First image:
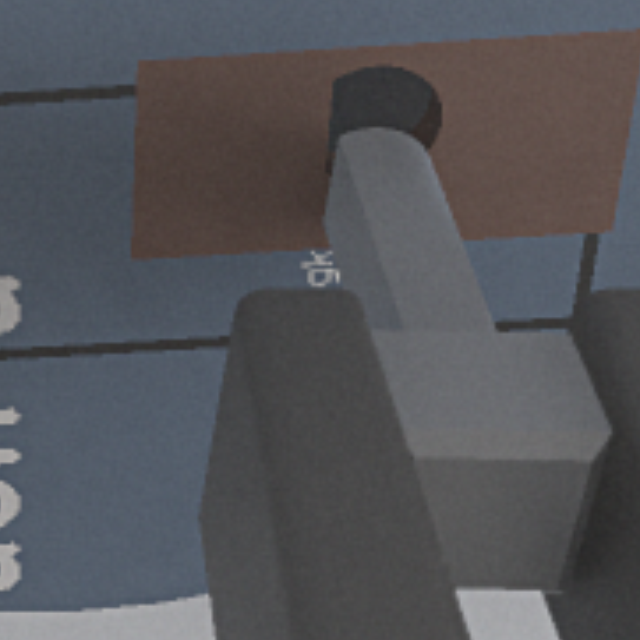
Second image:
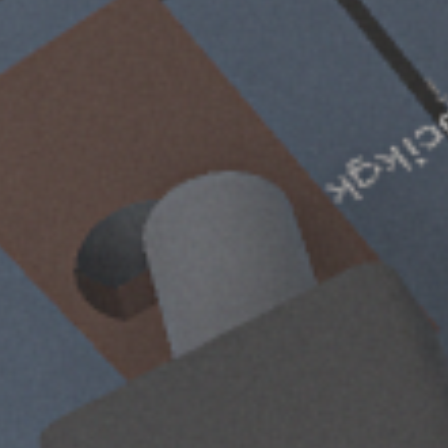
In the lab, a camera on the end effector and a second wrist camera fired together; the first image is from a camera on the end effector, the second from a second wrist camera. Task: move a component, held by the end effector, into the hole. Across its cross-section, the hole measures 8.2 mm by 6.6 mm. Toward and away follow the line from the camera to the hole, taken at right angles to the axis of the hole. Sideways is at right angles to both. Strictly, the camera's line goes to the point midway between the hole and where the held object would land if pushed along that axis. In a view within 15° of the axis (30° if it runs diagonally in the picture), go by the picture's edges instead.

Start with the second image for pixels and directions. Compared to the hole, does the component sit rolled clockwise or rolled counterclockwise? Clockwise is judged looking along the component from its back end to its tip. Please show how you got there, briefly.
Across its tip, its midline runs from x=151, y=260 to x=284, y=193
Matched to the hole, that would run from x=154, y=264 to x=281, y=189
So it's rolled about 5° clockwise
=> clockwise
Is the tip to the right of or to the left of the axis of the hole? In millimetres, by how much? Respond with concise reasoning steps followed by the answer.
Tip at x=217, y=227, hole at x=153, y=261
Gap along the axis ≈ 0.2 mm
Pushed straight in, it lands at x=216, y=224
Its miss has a component of 71.1 px right
Scale that way ≈ 19.81 px/mm
Offset = 71.1 / 19.81 = 3.6 mm
=> right, 3.6 mm
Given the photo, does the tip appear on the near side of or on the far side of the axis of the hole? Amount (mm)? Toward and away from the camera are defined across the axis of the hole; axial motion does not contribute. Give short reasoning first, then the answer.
The second image: tip at x=217, y=227, hole at x=153, y=261
The first image: tip at x=366, y=178, hole at x=371, y=124
Let g be the gap along the axis, d the offset away from the second image's camera, and s the offset to the right in the second image
s ≈ 3.6 mm
In the second image it looks -0.8 mm out along the axis: 0.64 g + 0.77 d - 0.01 s = -0.8
In the first image it looks 3.0 mm out along the axis: 0.6 g - 0.51 d + 0.62 s = 3.0
Solving: g = 0.3 mm, d = -1.2 mm
=> near side, 1.2 mm
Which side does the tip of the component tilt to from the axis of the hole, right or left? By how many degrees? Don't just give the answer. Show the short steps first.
Tip at x=217, y=227
10 mm back along its center line: x=255, y=353
If it were straight, that would be at x=257, y=349
The difference has a component of 3.7 px left
At about 21.05 px/mm, that's 3.7 / 21.05 = 0.2 mm
Its back end leans asin(0.2 / 10) = 1° that way, so its tip points right
=> right, 1 degree
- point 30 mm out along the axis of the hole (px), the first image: x=496, y=464
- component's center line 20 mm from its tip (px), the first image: x=439, y=388
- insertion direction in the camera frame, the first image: [0.02, -0.60, 0.80]
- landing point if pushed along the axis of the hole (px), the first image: x=365, y=176
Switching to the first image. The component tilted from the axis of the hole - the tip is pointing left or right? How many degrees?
0 degrees
